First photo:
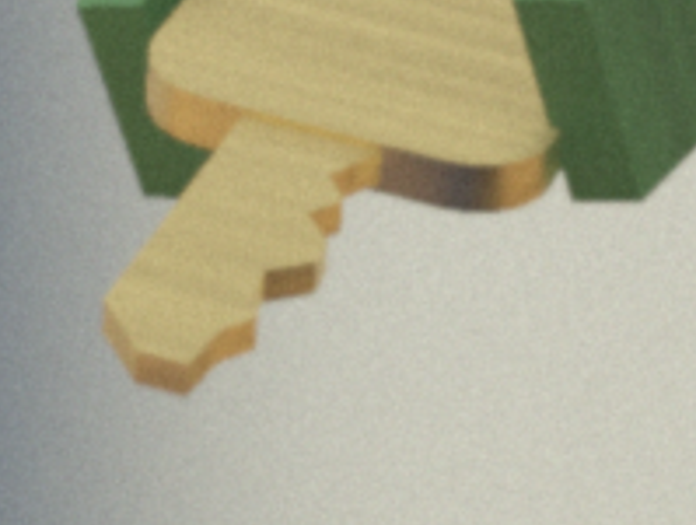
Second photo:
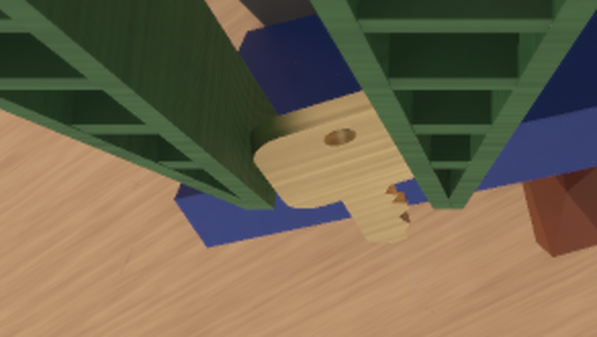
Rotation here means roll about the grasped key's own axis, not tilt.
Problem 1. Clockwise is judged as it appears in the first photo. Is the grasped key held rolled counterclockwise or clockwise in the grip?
clockwise

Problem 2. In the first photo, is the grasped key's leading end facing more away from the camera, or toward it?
toward

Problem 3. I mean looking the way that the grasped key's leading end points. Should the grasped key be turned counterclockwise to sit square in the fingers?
no

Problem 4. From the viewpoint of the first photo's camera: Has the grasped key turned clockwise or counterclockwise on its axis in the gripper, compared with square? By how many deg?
clockwise, 18 degrees
